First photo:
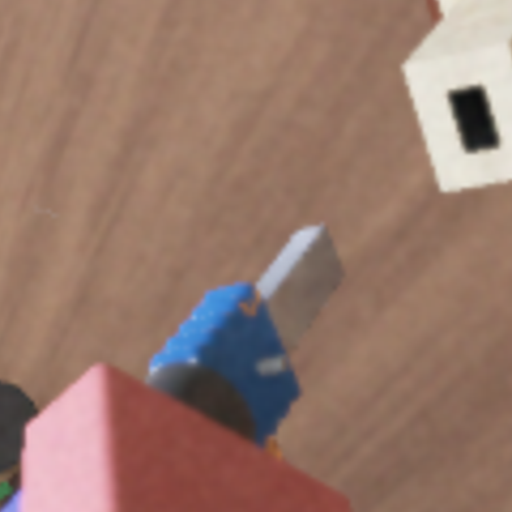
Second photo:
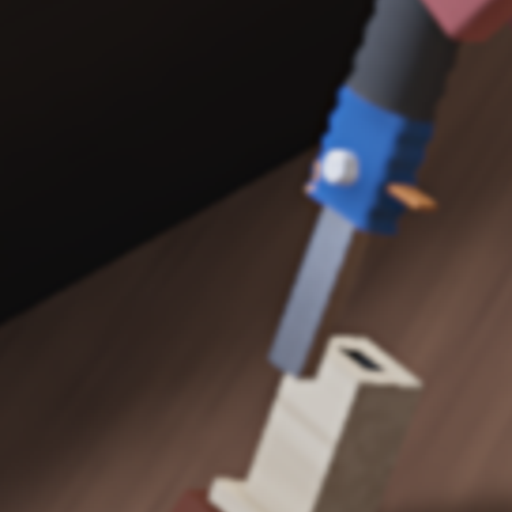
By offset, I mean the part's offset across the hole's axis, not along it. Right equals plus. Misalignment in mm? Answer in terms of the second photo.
-5 mm
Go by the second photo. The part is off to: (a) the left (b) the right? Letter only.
a
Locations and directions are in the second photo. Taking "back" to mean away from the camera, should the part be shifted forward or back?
back
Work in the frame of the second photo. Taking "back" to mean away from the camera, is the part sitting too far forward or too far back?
too far forward
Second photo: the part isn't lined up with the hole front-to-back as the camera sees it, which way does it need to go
back, away from the camera
